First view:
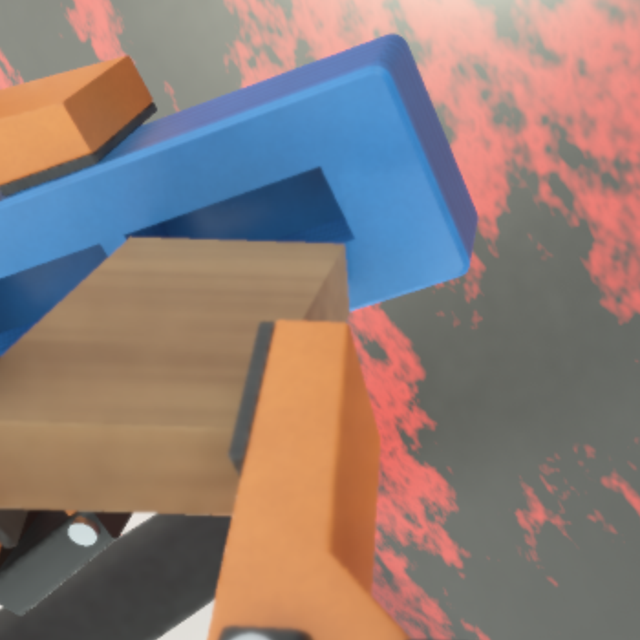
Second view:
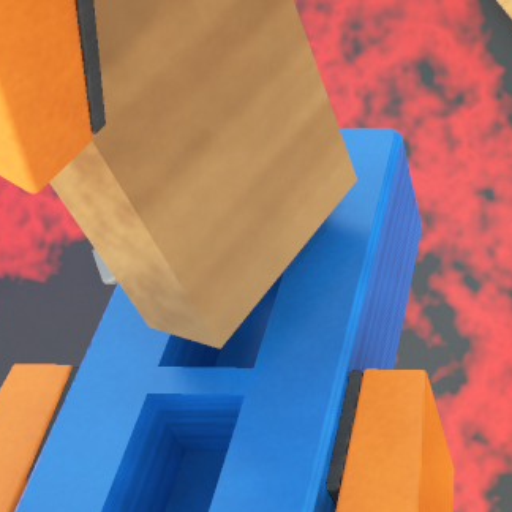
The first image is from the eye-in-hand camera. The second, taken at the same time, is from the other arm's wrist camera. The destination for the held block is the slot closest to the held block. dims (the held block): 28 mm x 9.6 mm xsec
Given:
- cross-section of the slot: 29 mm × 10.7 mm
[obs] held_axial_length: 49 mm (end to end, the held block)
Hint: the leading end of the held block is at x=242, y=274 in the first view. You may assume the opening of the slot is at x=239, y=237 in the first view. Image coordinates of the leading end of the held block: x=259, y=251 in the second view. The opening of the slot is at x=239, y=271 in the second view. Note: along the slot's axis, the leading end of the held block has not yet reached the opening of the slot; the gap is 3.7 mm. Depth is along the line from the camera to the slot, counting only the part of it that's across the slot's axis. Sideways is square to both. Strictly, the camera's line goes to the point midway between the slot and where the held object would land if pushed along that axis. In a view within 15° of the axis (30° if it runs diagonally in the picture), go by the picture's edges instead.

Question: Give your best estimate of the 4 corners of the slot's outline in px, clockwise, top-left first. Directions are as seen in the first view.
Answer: x=123, y=235, x=320, y=166, x=355, y=239, x=164, y=303
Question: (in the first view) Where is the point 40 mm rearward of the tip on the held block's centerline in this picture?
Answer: x=132, y=421
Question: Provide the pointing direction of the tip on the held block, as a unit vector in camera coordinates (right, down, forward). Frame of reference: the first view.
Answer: [0.02, -0.48, 0.87]
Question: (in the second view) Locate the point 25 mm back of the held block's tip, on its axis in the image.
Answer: x=161, y=55
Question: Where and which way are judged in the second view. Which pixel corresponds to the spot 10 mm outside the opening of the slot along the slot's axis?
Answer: x=210, y=206
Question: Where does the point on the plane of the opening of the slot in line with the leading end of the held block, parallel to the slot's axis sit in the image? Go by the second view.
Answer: x=269, y=274
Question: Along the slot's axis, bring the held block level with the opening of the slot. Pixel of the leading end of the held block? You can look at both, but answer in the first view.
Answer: x=249, y=262
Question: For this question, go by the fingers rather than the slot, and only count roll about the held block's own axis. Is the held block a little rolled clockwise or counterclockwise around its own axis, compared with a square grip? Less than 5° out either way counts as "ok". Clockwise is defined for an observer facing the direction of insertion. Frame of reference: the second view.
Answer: ok
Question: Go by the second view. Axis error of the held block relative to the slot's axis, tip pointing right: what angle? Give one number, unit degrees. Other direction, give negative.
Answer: 3
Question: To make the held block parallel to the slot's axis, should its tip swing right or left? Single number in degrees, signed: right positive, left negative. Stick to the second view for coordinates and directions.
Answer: -3
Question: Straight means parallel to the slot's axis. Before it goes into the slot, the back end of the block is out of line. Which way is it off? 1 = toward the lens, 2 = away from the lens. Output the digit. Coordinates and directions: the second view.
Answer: 2
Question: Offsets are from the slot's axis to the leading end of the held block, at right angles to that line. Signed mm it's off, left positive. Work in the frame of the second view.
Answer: -3.0 mm
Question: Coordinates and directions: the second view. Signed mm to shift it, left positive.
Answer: 3.0 mm
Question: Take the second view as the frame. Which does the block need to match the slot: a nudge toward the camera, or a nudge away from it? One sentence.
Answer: It needs a nudge away from the camera.
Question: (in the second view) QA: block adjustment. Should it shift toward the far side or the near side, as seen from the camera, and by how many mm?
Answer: Far side, 2.3 mm
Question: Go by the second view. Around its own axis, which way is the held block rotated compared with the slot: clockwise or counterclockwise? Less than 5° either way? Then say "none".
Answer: Clockwise
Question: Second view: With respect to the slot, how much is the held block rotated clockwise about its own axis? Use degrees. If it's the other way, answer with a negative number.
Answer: 21
